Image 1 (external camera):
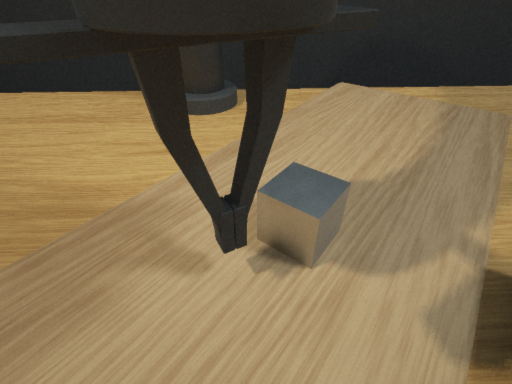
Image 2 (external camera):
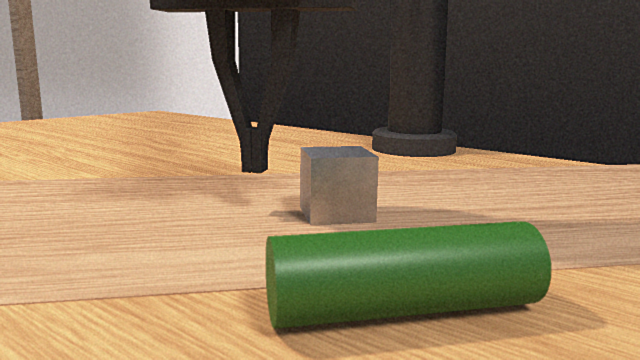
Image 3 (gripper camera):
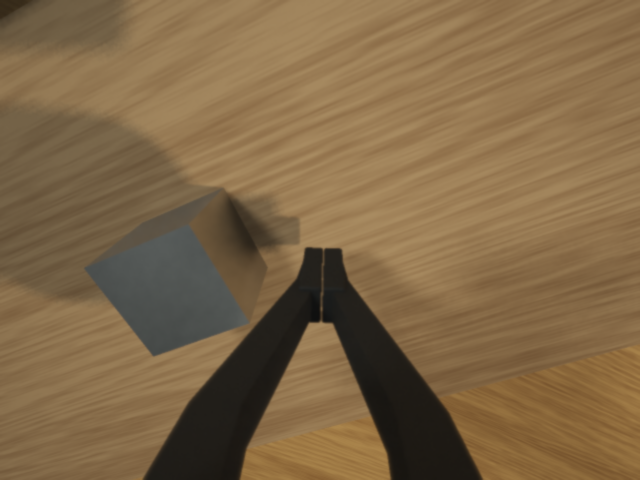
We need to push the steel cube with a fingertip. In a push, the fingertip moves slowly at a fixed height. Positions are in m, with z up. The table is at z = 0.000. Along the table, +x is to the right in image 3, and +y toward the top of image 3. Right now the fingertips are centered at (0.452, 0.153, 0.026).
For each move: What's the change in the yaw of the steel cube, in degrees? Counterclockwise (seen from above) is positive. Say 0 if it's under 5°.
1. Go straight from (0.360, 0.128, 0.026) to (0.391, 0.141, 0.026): 0
